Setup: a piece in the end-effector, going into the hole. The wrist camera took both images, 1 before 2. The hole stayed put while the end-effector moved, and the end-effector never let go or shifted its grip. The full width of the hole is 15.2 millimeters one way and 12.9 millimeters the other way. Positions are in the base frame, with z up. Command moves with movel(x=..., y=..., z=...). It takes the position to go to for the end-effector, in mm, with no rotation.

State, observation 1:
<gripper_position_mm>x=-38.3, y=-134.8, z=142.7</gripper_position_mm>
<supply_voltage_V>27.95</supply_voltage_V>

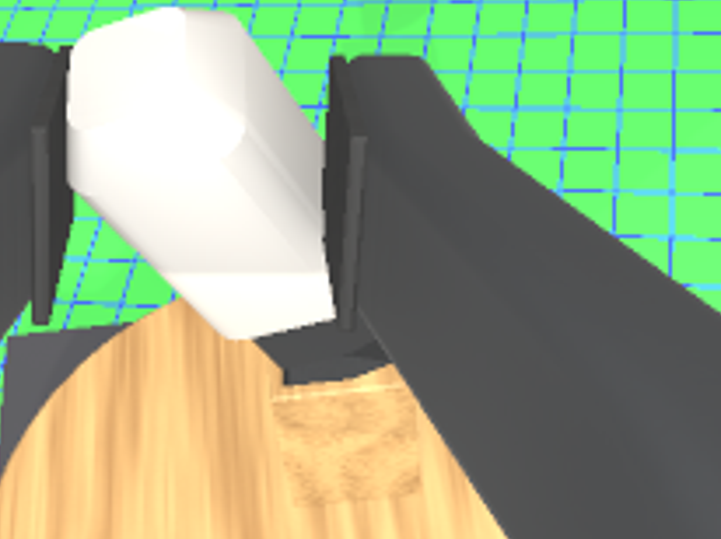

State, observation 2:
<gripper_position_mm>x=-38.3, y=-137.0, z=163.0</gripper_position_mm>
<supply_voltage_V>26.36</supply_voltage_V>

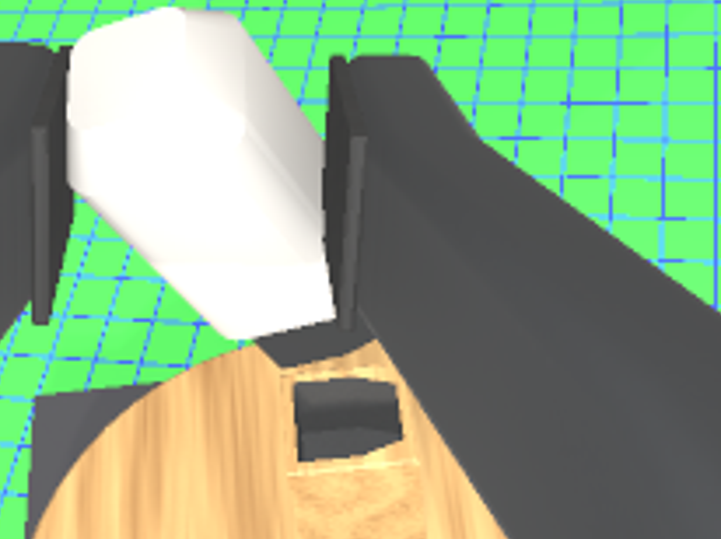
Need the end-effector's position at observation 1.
x=-38.3, y=-134.8, z=142.7
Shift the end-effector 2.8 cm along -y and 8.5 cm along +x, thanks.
movel(x=46.7, y=-165.0, z=163.0)
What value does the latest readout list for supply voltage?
26.36 V
